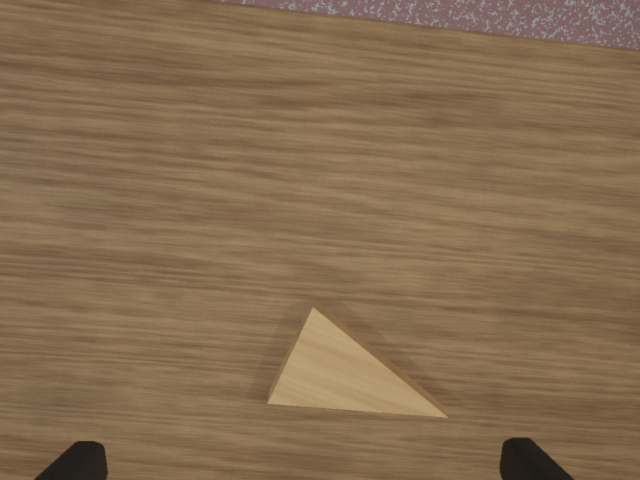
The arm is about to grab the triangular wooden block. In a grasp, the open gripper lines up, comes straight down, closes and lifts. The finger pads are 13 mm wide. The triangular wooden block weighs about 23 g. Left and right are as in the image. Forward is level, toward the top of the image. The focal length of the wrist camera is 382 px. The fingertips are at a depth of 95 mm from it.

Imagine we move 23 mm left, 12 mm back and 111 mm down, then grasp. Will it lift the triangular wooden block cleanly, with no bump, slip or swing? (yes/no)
no
